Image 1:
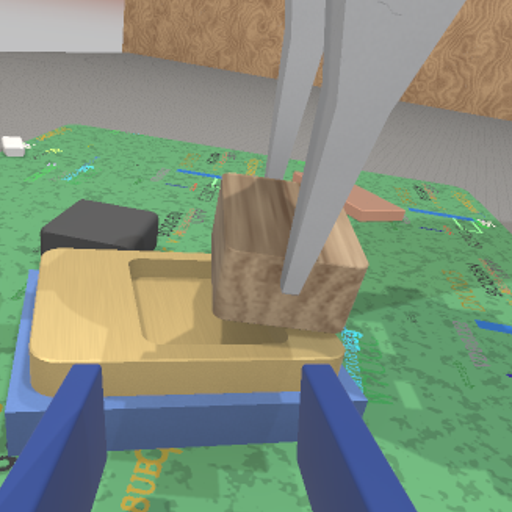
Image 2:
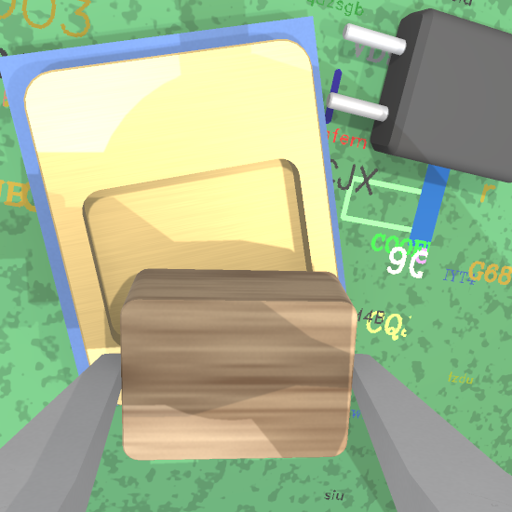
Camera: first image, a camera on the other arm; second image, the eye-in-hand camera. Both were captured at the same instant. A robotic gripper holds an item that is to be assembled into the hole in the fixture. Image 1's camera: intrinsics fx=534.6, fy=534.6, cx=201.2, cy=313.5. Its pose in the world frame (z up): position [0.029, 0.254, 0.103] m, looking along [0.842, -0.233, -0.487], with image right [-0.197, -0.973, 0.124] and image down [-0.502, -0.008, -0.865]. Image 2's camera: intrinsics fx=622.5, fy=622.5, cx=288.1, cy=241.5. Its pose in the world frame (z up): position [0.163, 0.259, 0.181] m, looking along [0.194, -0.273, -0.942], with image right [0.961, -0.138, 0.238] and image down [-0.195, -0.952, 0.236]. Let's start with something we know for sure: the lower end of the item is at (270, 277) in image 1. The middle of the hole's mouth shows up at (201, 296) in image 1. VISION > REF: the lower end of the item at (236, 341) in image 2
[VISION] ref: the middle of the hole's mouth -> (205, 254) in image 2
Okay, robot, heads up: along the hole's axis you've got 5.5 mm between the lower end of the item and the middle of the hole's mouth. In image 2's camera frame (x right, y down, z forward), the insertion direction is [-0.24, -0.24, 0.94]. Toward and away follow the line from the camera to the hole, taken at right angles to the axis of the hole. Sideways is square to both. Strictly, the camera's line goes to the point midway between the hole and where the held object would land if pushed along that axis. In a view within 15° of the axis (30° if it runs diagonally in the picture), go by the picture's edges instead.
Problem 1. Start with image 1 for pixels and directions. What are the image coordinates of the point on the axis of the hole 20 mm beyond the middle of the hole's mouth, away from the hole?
(209, 237)
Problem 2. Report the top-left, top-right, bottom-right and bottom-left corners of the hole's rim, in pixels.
(127, 258), (242, 261), (293, 343), (143, 344)
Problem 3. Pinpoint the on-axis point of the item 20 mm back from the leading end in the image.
(285, 223)
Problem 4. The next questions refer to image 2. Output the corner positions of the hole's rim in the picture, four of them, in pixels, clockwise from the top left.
(77, 193), (297, 155), (317, 306), (115, 352)
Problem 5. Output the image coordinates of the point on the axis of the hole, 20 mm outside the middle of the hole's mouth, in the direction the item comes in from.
(215, 276)
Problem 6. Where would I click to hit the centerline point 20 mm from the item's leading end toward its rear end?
(238, 376)
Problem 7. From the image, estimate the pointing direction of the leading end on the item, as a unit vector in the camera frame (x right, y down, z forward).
[-0.10, -0.26, 0.96]
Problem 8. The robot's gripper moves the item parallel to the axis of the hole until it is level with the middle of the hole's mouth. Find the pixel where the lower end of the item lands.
(233, 333)
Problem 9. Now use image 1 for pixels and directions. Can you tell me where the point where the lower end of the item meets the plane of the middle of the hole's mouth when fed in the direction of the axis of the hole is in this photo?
(267, 292)
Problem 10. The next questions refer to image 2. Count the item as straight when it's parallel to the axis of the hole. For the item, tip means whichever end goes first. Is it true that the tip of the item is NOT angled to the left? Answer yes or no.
yes
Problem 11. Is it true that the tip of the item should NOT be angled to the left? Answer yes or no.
no
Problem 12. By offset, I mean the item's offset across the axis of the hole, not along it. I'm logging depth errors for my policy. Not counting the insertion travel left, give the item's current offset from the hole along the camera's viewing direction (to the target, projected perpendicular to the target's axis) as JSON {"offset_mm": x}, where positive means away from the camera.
{"offset_mm": 23.5}
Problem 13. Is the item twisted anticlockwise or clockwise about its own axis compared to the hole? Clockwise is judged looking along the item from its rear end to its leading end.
clockwise
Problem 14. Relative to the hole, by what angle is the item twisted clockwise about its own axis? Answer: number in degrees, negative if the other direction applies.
11
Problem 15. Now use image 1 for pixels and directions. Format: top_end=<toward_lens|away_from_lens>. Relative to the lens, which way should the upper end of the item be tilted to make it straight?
top_end=away_from_lens
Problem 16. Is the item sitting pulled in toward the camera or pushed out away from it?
Pushed out away from the camera, 10.9 mm.
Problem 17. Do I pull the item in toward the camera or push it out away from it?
Pull it in toward the camera, 10.9 mm.
